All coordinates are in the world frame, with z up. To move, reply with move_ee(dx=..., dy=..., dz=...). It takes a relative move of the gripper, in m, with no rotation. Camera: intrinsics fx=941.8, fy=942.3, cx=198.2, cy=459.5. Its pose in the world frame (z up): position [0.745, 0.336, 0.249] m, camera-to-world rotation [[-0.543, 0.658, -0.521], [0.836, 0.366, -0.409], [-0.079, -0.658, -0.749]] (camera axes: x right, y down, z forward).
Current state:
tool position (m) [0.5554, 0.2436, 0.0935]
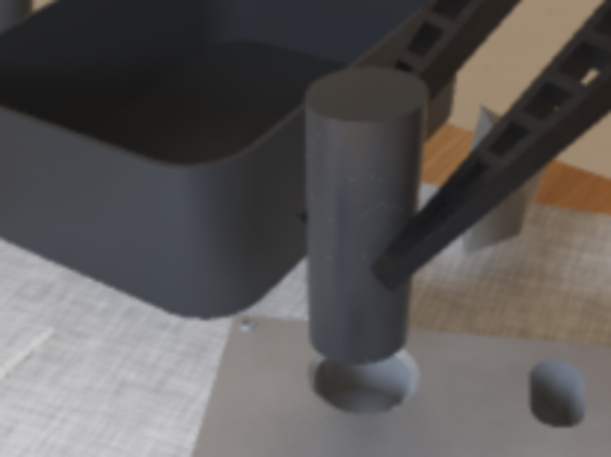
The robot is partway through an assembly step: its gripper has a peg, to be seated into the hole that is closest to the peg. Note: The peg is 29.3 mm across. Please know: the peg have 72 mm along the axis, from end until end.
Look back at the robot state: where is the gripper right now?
[0.5554, 0.2436, 0.0935]

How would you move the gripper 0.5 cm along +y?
move_ee(dx=0.0000, dy=0.0050, dz=0.0000)
